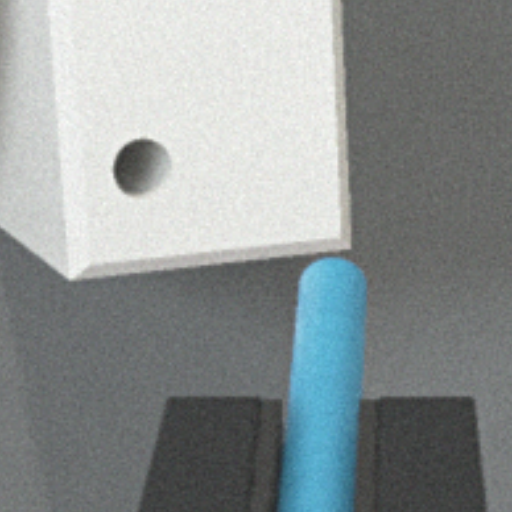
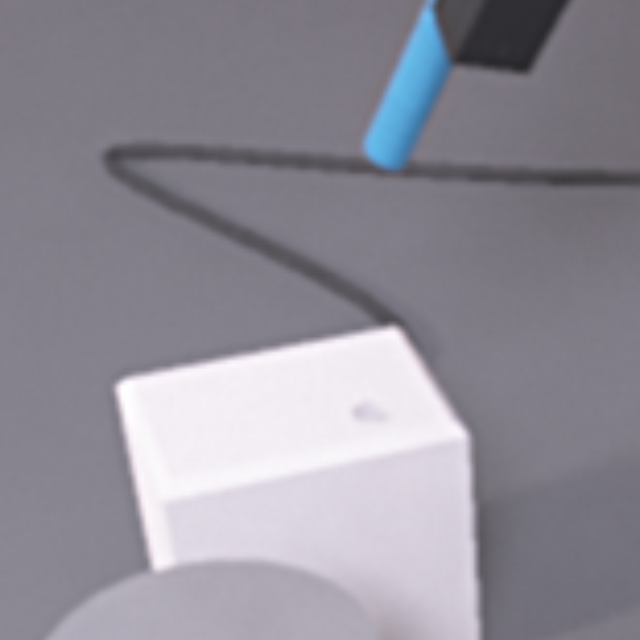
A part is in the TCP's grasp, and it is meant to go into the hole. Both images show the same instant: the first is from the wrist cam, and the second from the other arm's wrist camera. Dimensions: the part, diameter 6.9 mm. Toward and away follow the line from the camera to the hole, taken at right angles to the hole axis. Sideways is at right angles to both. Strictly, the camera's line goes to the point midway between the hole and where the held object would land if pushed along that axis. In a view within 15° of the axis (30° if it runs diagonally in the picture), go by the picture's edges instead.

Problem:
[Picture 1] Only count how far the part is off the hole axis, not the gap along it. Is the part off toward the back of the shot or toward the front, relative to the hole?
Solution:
Toward the back
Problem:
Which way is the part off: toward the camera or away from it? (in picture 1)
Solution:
Away from the camera, 11.6 mm.
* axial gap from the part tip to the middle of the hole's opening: 37.8 mm
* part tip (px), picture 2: (387, 151)
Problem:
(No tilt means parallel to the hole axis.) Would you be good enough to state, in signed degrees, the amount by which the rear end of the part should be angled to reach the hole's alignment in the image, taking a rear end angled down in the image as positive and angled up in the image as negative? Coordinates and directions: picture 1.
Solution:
-27°
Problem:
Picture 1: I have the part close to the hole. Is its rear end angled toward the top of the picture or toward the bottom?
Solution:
Bottom
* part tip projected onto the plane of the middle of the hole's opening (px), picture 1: (221, 227)
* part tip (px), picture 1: (333, 287)
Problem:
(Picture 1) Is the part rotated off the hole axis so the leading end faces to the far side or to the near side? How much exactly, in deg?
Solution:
far side, 10 degrees
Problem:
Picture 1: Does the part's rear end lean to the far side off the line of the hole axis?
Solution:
no
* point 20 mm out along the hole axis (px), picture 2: (363, 296)
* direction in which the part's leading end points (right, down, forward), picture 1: [0.00, -0.56, 0.83]
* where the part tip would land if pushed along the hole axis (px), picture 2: (404, 374)
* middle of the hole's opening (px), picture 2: (374, 411)
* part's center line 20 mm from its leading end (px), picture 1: (325, 395)
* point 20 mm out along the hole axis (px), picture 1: (193, 194)
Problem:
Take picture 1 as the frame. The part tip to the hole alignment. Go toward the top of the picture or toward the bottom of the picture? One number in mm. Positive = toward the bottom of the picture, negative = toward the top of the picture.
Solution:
-1.8
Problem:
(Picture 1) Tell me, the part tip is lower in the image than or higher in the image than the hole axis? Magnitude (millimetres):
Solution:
lower, 1.8 mm
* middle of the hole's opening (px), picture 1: (142, 169)
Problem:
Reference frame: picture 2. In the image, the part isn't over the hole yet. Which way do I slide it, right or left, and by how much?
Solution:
Left, 5.3 mm
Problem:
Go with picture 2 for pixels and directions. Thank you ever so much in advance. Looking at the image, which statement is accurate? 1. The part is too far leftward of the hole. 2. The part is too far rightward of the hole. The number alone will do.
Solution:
2
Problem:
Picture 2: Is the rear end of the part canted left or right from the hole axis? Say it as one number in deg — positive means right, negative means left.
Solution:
23
